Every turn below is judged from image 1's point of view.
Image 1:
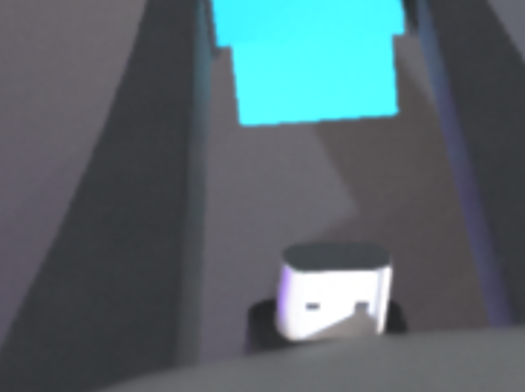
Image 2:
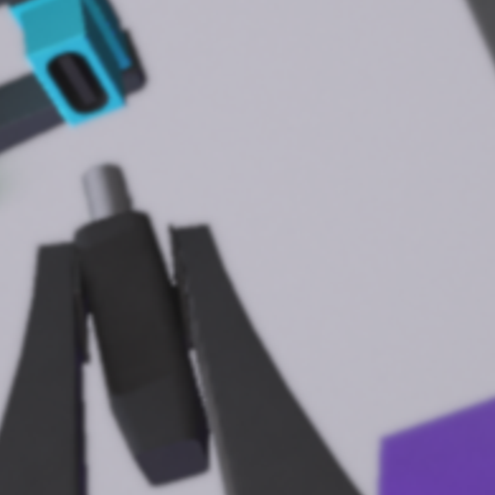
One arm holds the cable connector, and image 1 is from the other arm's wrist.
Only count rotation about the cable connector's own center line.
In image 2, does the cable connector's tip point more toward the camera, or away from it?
away
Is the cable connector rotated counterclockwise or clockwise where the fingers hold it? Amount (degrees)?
7° clockwise
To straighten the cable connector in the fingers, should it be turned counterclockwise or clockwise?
counterclockwise
